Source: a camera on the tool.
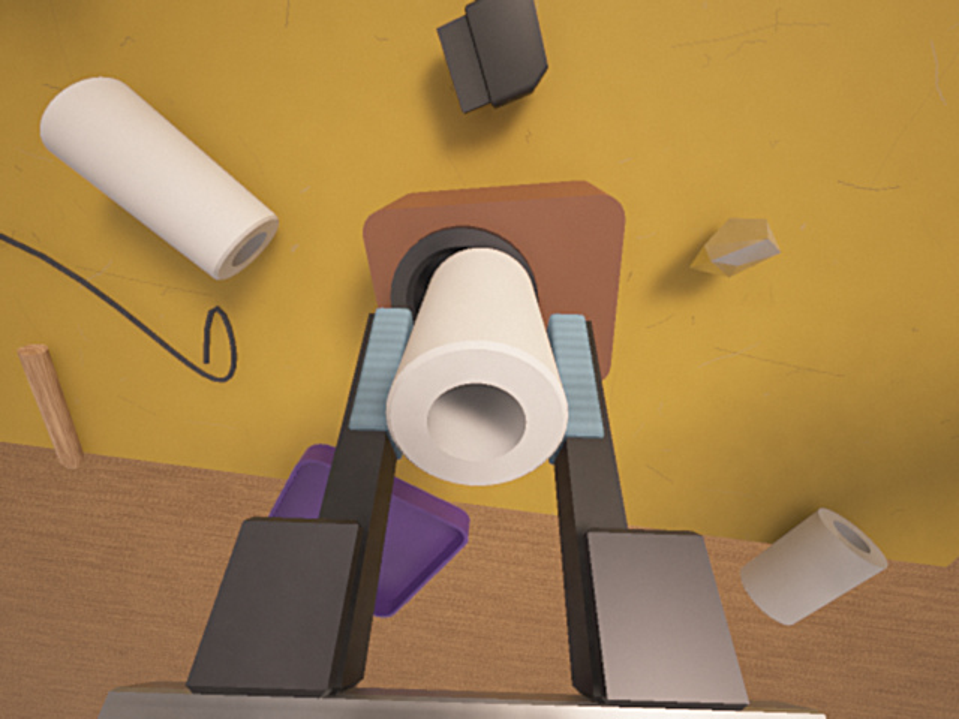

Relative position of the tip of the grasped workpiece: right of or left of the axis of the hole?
Right
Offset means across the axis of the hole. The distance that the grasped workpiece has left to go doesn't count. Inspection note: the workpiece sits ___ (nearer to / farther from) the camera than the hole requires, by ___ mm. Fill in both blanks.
Nearer to, 3.2 mm
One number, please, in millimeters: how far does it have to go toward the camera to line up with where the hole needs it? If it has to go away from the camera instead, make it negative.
-3.2 mm
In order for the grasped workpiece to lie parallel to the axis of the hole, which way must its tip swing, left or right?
Right
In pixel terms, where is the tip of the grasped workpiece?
[480, 301]
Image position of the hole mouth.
[463, 305]
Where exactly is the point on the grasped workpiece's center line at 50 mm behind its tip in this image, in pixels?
[477, 386]
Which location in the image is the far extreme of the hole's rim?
[453, 349]
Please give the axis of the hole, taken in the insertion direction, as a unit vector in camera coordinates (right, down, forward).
[0.07, -0.49, 0.87]
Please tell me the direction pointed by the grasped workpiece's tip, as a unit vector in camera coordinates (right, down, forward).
[0.02, -0.50, 0.87]
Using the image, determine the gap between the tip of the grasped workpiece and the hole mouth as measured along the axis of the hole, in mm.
1.2 mm
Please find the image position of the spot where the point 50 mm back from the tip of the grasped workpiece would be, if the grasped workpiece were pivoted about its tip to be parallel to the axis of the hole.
[464, 385]
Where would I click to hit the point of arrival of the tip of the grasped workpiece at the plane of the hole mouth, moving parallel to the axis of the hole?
[481, 300]
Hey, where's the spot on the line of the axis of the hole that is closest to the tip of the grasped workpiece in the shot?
[463, 306]
